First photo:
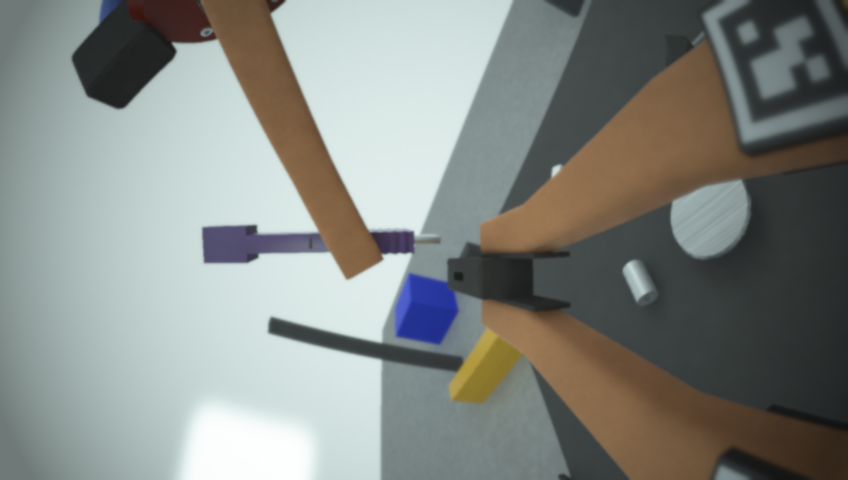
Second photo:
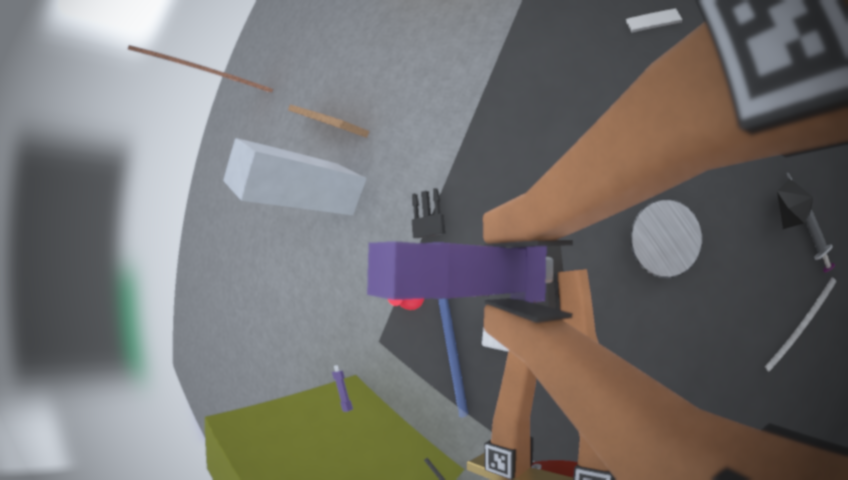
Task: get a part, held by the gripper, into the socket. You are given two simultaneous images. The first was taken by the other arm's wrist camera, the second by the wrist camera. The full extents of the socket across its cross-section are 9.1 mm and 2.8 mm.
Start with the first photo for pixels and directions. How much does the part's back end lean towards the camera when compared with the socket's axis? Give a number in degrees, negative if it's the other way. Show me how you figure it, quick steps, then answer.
Tip at (437, 239)
50 mm back along its center line: (265, 242)
If it were straight, that would be at (263, 241)
The difference has a component of 1.8 px farther from the camera
At about 0.85 px/mm, that's 1.8 / 0.85 = 2.1 mm
Its back end leans asin(2.1 / 50) = 2° that way, so its tip points closer to the camera
Answer: -2
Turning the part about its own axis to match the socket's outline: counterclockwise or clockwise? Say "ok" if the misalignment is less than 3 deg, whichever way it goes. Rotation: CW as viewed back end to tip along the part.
counterclockwise
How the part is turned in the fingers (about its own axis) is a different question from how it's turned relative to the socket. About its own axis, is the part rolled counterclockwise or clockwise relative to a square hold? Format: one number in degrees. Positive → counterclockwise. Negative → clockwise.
0
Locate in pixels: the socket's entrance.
(458, 276)
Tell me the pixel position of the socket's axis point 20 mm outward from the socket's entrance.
(391, 279)
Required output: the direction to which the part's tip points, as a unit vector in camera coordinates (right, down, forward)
[0.98, -0.02, 0.19]
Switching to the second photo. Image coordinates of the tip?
(550, 270)
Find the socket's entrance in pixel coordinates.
(532, 272)
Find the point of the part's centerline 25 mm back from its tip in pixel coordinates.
(508, 270)
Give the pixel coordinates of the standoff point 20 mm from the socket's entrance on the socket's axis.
(501, 274)
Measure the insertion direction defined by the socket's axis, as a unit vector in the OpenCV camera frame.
[0.77, 0.02, 0.64]
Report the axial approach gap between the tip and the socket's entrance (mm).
6.2
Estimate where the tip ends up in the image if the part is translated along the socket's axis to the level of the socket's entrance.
(558, 269)
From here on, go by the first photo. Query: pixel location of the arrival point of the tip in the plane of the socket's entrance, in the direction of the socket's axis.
(457, 238)
